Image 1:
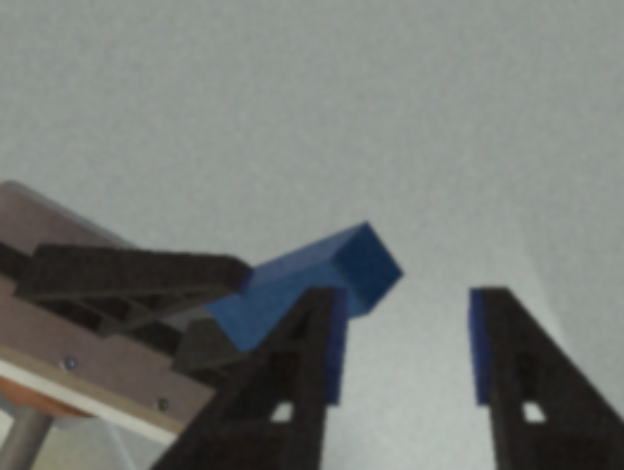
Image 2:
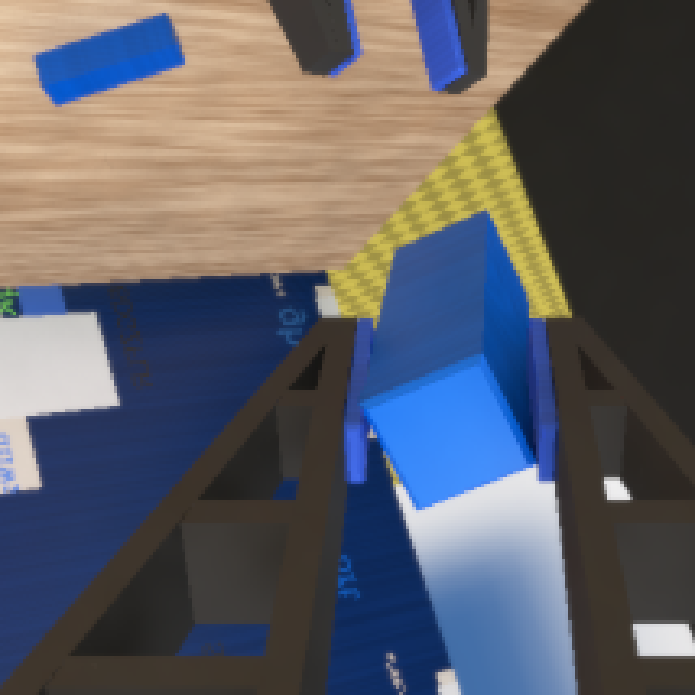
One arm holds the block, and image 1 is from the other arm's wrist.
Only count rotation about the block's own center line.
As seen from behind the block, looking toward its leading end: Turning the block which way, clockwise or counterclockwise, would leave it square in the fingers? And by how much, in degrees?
Clockwise, 25°

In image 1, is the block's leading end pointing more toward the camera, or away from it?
Toward

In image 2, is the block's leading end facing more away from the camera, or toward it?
Away
